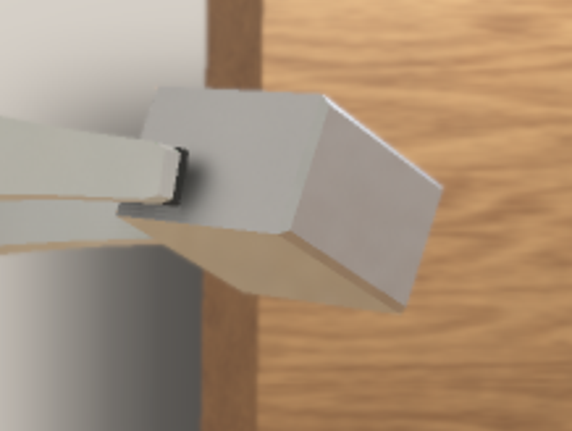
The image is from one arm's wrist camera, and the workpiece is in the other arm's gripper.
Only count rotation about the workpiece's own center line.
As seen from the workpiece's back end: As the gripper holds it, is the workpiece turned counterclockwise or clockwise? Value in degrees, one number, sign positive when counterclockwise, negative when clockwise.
12
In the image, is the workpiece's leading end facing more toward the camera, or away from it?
Toward
